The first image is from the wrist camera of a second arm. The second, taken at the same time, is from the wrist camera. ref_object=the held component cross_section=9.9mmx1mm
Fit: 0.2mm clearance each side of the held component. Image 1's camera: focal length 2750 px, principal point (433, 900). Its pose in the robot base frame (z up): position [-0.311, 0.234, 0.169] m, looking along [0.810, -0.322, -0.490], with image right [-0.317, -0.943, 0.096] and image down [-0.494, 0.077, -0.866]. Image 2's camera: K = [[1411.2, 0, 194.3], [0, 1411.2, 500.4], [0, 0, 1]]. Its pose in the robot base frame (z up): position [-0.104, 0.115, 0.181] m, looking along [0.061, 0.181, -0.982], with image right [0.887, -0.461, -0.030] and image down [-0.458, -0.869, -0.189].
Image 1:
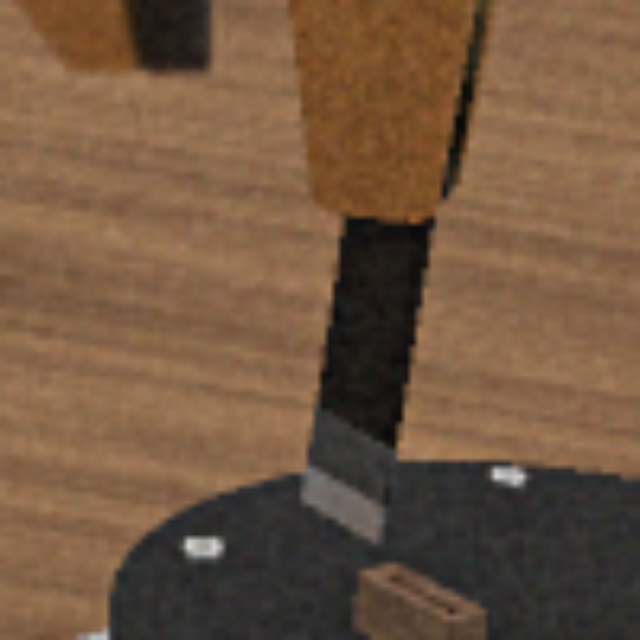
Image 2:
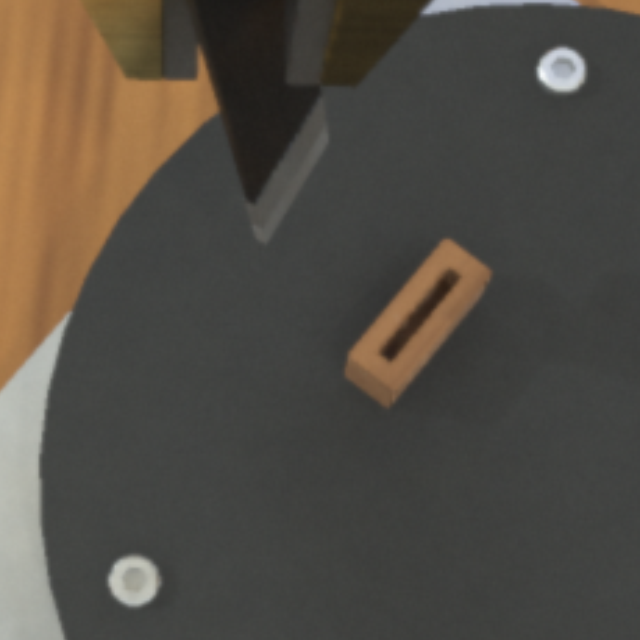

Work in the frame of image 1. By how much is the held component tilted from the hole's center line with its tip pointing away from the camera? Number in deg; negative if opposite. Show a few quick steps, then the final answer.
If it were straight, the held component would be seen about 68° from end-on
It's seen about 62° from end-on
Its top leans 68 - 62 = 6° nearer to the camera, so its tip points further from the camera
Final answer: +6

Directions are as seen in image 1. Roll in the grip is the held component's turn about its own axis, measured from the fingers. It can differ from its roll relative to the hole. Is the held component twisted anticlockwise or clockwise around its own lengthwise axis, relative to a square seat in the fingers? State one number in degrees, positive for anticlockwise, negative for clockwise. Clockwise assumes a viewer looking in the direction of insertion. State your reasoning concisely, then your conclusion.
Across its tip, its midline runs from (304, 498) to (379, 542)
Square in the fingers, that would run from (291, 508) to (391, 532)
So it's rolled about 30° clockwise
Final answer: -30

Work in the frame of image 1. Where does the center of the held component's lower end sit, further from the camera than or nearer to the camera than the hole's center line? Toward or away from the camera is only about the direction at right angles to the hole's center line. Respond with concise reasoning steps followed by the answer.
Image 1: tip at (341, 520), hole at (422, 592)
Image 2: tip at (292, 190), hole at (420, 313)
Let g be the gap along the axis, d the offset away from image 1's camera, and s the offset to the right in image 1
s ≈ -8.6 mm
In image 1 it looks 6.0 mm out along the axis: 0.92 g + 0.39 d + 0.01 s = 6.0
In image 2 it looks -13.6 mm across the axis (right is positive): 0.86 d + 0.5 s = -13.6
Solving: g = 11.2 mm, d = -10.8 mm
Final answer: nearer

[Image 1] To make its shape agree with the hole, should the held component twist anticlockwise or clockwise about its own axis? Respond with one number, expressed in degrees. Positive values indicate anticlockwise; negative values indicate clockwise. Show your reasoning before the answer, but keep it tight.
Across its tip, its midline runs from (304, 498) to (379, 542)
Matched to the hole, that would run from (309, 497) to (374, 544)
So it's rolled about 8° anticlockwise
Final answer: -8

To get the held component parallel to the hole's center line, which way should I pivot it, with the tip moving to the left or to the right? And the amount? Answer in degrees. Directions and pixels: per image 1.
right, 4°

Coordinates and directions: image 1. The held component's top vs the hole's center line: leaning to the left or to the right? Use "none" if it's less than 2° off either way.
right

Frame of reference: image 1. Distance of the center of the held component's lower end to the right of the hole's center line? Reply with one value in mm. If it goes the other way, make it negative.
-8.6
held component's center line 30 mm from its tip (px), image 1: (388, 224)
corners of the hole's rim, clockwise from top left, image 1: (383, 575), (394, 572), (462, 609), (451, 612)
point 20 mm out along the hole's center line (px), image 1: (442, 402)
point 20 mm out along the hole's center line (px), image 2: (454, 228)
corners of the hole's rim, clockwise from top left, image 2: (450, 265), (463, 275), (391, 362), (378, 351)
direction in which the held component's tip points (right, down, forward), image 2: [0.13, 0.11, 0.99]
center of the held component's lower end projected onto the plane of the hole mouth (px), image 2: (287, 240)
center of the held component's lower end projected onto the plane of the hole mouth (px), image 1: (332, 626)

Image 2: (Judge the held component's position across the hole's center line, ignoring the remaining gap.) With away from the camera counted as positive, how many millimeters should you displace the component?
-4.1 mm
